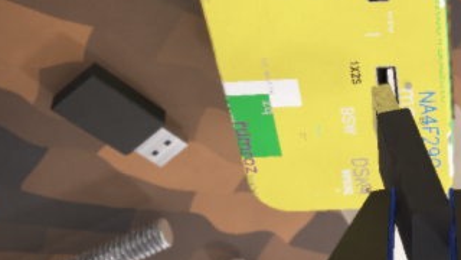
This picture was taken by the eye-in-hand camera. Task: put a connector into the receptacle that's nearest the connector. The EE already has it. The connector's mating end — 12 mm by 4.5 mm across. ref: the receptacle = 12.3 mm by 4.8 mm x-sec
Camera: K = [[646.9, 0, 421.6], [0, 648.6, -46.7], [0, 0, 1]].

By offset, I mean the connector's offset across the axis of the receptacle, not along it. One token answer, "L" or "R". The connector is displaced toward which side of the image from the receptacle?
L

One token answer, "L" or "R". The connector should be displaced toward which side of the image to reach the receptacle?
R

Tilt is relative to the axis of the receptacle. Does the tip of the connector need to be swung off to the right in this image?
Yes.

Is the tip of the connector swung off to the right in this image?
No.

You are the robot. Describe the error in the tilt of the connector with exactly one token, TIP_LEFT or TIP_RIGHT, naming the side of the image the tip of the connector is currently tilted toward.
TIP_LEFT

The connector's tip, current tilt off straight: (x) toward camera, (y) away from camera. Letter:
y

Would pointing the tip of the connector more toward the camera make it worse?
No

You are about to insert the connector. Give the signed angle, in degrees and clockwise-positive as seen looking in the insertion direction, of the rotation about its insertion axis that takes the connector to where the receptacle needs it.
-3°

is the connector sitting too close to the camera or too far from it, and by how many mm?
too close to the camera, 4.3 mm
